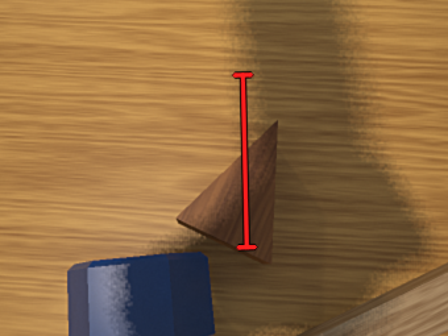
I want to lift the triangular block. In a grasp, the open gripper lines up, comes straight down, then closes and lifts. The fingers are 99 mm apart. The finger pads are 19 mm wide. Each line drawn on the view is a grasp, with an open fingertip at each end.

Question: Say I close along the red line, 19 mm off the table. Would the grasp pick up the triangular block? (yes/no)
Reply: no
